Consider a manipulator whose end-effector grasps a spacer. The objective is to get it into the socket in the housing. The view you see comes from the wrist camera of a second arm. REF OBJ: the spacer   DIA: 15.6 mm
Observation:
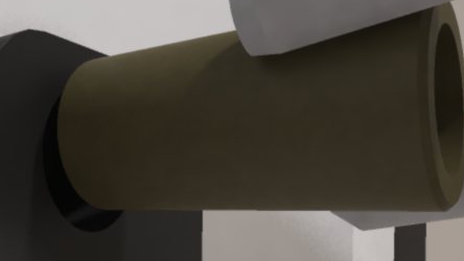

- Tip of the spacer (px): (106, 134)
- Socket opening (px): (93, 156)
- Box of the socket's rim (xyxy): [42, 81, 135, 231]
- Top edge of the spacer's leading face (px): (100, 59)
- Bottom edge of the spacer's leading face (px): (112, 208)
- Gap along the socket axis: 2.7 mm
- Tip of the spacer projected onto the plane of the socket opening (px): (86, 136)
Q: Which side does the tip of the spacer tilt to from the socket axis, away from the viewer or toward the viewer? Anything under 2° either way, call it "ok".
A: ok
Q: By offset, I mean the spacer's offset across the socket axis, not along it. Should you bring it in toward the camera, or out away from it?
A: Out away from it
